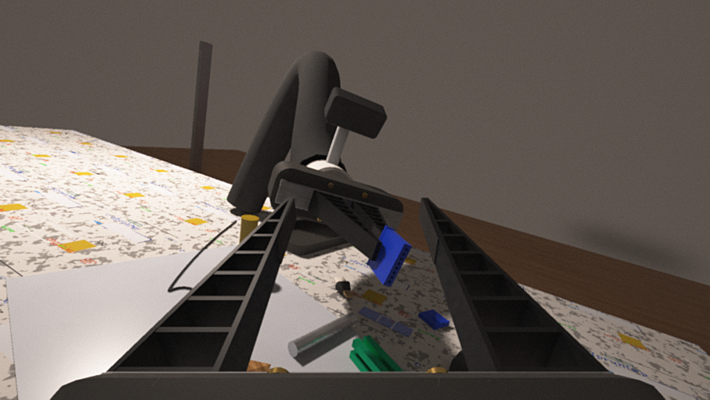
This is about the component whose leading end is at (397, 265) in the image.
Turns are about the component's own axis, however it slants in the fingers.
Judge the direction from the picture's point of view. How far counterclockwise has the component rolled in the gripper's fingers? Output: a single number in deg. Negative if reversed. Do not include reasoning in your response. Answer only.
-8
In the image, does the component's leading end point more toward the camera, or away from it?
Toward
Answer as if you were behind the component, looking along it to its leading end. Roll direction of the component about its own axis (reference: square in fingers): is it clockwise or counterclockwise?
Counterclockwise
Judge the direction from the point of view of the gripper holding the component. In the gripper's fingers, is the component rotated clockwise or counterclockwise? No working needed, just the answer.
Counterclockwise
